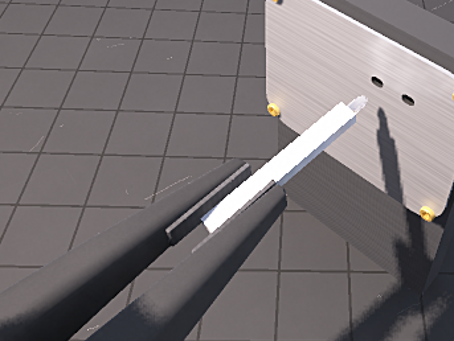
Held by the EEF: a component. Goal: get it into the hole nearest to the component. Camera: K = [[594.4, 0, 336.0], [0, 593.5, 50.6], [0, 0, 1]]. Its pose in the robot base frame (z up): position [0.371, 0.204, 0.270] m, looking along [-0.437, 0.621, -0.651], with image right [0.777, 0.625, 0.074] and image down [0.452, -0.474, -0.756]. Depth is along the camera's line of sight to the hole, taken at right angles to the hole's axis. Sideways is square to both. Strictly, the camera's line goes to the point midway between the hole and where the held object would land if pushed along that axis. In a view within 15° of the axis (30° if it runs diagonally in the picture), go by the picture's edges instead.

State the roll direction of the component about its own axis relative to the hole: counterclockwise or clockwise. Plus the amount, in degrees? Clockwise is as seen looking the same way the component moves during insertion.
Hard to tell from this view: probably between 36° clockwise and 5° counterclockwise. A closer look or another angle would help.
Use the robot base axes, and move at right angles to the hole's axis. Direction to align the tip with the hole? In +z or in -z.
+z
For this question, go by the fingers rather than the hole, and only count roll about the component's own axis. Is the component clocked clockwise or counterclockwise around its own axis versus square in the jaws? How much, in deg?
Unclear from this view: somewhere between 37° clockwise and 3° counterclockwise. A closer look or another angle would help.
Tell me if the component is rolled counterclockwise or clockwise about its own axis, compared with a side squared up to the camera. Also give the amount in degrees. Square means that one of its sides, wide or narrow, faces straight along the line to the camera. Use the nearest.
Unclear from this view: somewhere between 7° clockwise and 33° counterclockwise. I'd look again from closer, or from another side.
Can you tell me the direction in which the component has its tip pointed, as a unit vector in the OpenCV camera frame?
[0.72, -0.56, 0.42]
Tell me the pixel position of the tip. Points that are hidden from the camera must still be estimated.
(365, 97)
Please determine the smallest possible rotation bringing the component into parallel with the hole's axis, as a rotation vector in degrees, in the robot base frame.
[-11, 0, 7]
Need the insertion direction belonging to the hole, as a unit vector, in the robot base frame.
[0.00, 1.00, 0.00]
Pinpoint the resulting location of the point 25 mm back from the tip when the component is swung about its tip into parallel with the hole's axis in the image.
(320, 137)
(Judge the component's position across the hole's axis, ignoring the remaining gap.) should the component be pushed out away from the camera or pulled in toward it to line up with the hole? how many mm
pulled in toward the camera, 3 mm
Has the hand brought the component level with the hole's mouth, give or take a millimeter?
no
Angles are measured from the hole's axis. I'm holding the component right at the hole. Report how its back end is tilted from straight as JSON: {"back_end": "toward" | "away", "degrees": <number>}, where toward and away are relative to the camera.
{"back_end": "away", "degrees": 13}
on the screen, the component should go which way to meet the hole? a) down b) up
b
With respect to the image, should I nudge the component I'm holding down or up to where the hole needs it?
up
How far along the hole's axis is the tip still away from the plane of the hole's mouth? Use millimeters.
6 mm
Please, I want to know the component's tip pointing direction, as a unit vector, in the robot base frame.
[0.12, 0.97, 0.20]
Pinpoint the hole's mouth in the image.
(377, 82)
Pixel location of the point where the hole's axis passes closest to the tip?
(366, 91)
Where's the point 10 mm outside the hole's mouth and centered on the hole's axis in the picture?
(360, 96)
